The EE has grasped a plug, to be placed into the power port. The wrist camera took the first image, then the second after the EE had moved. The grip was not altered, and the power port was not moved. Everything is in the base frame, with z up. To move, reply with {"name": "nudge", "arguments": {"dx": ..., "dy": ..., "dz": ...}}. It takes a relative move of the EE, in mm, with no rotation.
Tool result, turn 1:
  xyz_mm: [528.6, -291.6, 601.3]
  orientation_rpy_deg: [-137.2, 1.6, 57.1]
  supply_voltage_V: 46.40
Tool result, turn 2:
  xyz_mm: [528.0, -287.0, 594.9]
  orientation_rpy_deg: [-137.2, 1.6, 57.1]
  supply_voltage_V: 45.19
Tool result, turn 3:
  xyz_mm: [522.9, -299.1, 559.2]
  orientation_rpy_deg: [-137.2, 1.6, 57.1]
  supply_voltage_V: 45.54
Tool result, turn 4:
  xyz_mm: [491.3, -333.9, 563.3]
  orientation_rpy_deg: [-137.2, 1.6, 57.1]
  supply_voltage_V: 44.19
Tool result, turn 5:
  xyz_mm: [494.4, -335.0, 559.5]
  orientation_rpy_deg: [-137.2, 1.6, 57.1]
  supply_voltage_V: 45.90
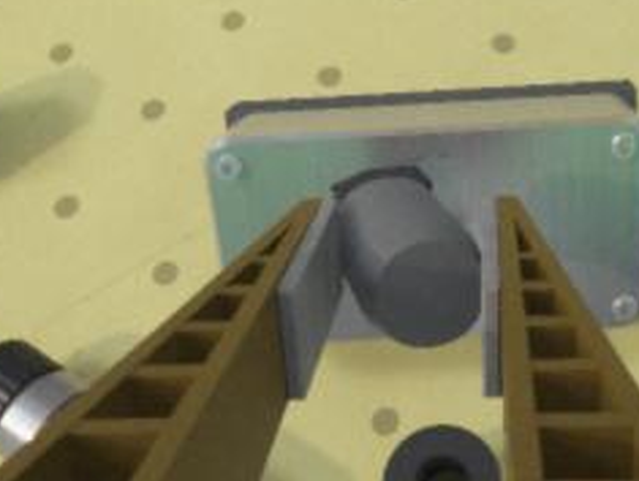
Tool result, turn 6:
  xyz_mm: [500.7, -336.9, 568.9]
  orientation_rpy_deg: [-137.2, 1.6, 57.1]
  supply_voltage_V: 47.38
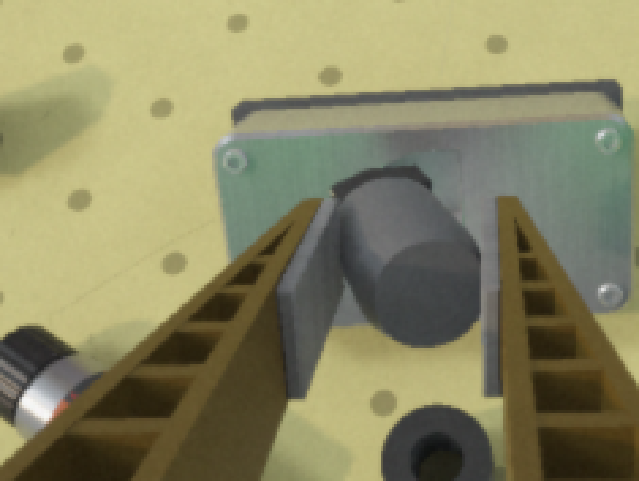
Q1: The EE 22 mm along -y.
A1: {"name": "nudge", "arguments": {"dx": 0.0, "dy": -22.0, "dz": 0.0}}

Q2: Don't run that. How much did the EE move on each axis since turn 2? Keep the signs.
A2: [-27.3, -49.9, -26.0]

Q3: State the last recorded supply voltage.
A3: 47.38 V
